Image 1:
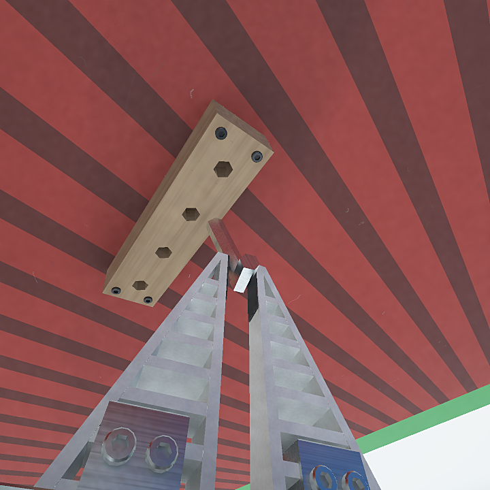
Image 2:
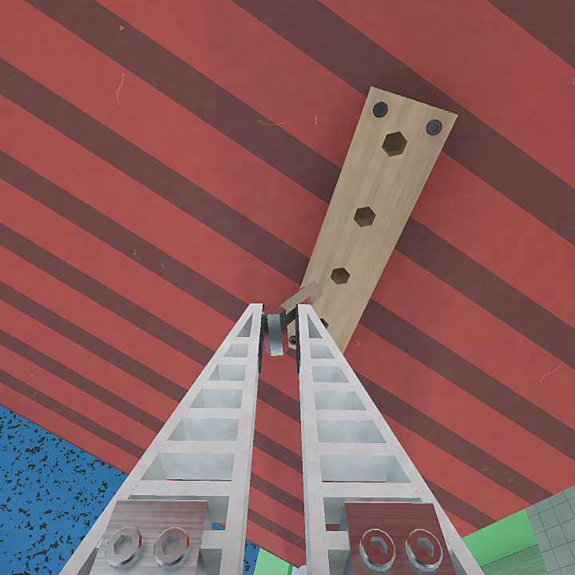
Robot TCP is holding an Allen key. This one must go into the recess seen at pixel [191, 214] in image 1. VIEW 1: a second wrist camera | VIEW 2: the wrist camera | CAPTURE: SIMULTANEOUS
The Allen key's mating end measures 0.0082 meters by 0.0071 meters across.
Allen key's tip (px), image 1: (213, 223)
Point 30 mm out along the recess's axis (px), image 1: (194, 257)
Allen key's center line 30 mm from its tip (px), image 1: (239, 274)
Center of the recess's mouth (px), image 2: (340, 276)
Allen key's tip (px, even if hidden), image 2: (315, 289)
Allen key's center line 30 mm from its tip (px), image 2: (277, 318)
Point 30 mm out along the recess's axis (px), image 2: (333, 314)
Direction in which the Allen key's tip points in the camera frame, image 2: [0.49, -0.33, 0.81]
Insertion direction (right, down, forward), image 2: [0.20, -0.48, 0.86]
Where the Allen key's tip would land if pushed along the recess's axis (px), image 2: (317, 280)
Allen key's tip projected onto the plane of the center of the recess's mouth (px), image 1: (212, 213)
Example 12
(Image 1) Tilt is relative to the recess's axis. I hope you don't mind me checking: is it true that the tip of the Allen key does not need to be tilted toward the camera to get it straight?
Yes
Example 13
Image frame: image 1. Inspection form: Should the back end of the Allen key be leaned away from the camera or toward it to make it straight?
The back end should be leaned 12° toward the camera.
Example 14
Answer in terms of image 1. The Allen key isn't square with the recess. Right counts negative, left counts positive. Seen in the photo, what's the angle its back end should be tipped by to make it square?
14°
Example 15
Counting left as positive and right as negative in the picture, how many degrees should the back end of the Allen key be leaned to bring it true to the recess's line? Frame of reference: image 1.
14°
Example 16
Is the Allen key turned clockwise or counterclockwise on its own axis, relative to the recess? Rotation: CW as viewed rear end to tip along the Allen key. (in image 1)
Counterclockwise
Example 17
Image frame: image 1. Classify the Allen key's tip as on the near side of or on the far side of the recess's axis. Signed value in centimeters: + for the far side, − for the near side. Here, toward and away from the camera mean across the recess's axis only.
0.06
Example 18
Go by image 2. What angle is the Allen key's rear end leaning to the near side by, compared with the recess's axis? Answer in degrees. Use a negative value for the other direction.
3
